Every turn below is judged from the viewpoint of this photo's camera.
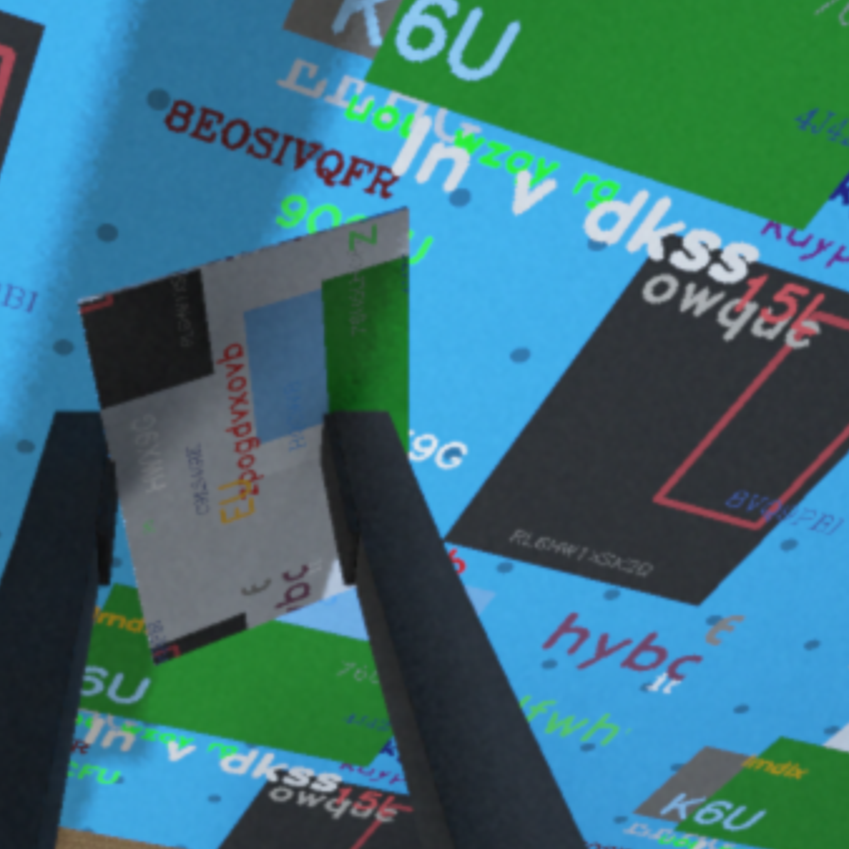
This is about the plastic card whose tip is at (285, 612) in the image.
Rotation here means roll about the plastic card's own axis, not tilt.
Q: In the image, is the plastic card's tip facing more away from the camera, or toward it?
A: away

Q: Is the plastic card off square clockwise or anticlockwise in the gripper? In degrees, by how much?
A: 18° anticlockwise
